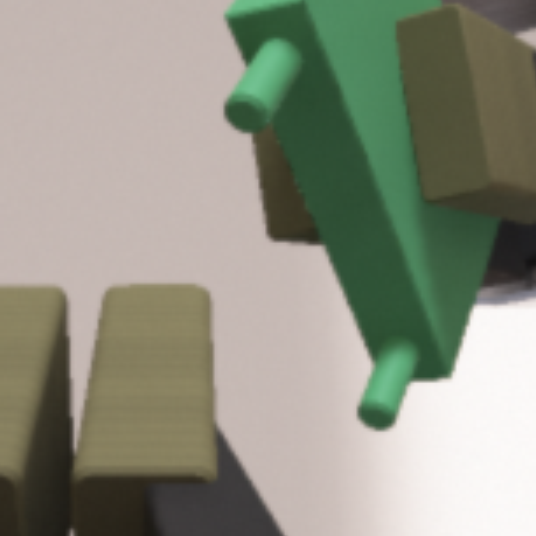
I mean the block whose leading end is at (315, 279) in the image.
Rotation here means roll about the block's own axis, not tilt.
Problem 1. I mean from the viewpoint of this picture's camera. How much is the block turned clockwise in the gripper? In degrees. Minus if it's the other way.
+6
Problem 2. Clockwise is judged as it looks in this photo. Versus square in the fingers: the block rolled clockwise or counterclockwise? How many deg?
6° clockwise
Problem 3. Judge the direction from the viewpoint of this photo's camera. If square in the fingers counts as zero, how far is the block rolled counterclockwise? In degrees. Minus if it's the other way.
-6
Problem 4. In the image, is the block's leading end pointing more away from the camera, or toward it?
toward
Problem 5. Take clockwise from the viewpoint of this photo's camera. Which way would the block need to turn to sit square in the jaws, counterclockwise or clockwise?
counterclockwise
